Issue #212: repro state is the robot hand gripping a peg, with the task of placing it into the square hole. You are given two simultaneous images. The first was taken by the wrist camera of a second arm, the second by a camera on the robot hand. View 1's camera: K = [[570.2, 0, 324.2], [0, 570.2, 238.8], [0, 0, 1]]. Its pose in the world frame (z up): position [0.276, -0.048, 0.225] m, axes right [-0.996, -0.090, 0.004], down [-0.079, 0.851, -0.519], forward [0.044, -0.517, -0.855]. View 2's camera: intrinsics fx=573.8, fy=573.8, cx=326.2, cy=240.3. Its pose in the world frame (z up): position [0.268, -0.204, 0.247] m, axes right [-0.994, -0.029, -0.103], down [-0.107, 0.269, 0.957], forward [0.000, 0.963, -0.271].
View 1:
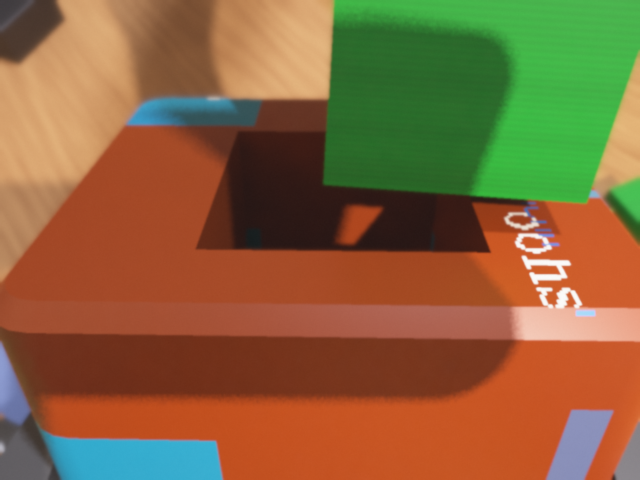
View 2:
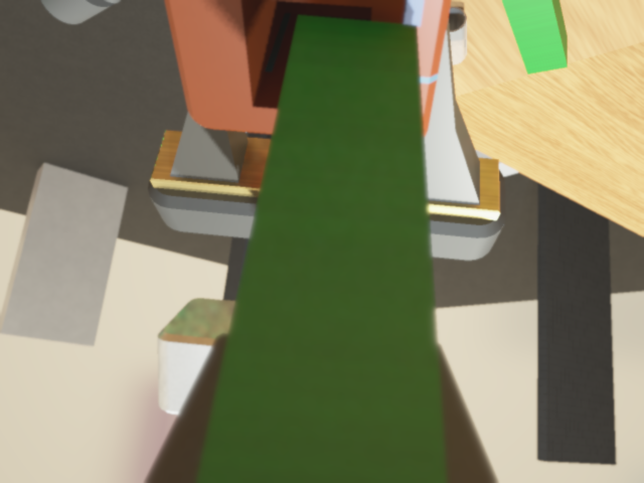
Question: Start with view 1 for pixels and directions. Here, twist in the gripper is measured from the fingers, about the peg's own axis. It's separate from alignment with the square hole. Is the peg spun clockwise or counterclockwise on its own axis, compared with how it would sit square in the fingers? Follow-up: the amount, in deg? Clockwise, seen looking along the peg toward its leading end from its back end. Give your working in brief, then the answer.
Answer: Across its leading end, its midline runs from (330, 134) to (550, 149)
Square in the fingers, that would run from (330, 135) to (549, 148)
So it's rolled about 2° clockwise
Answer: Clockwise, 2 deg

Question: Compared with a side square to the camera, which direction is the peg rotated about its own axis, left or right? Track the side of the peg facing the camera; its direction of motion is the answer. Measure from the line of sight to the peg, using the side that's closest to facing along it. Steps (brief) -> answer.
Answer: Across its leading end, its midline runs from (330, 134) to (550, 149)
Square to the camera, that would run from (332, 127) to (554, 157)
So it's rolled about 10° right
Answer: Right

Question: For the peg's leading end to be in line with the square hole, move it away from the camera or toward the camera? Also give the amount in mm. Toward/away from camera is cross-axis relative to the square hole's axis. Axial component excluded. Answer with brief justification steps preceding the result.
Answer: View 1: leading end at (439, 141), square hole at (341, 180)
View 2: leading end at (352, 72), square hole at (306, 61)
Let g be the gap along the axis, d the offset away from view 1's camera, and s the offset to the right in view 1
s ≈ 10.7 mm
In view 1 it looks 4.5 mm out along the axis: 0.88 g + 0.47 d - 0.04 s = 4.5
In view 2 it looks -0.5 mm out along the axis: 0.55 g - 0.83 d - 0.11 s = -0.5
Solving: g = 4.5 mm, d = 2.1 mm
Answer: Toward, 2.1 mm

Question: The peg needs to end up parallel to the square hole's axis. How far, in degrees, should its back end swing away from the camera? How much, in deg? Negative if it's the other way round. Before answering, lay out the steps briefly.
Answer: Leading end at (439, 141)
10 mm back along its center line: (455, 50)
If it were straight, that would be at (451, 51)
The difference has a component of 0.7 px away from the camera
At about 2.84 px/mm, that's 0.7 / 2.84 = 0.2 mm
Its back end leans asin(0.2 / 10) = 1° that way, so its leading end points toward the camera
Answer: -1

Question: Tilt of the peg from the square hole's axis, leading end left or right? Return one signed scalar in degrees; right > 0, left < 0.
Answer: -3

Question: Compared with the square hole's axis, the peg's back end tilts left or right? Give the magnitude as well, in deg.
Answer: Right, 3 deg

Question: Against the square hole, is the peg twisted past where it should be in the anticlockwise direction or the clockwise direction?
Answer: clockwise

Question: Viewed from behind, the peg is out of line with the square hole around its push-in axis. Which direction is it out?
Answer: Clockwise
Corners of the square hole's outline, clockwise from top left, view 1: (238, 130), (445, 132), (491, 252), (195, 249)
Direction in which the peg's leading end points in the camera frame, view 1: [-0.05, 0.84, 0.54]
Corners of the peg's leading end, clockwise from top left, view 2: (298, 15), (417, 25), (399, 122), (296, 113)
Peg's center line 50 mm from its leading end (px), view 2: (339, 239)
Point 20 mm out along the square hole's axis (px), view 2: (293, 114)
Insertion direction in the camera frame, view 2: [0.12, -0.75, 0.65]
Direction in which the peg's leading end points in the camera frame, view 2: [0.07, -0.74, 0.66]
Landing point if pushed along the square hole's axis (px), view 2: (354, 61)
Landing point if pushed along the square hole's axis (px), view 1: (435, 177)

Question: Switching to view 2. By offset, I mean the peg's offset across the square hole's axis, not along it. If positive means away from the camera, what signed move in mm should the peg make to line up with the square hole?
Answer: +2.8 mm

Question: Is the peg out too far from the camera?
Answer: No

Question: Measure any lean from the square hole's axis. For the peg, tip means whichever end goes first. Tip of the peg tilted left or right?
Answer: Left

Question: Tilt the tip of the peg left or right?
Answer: Right
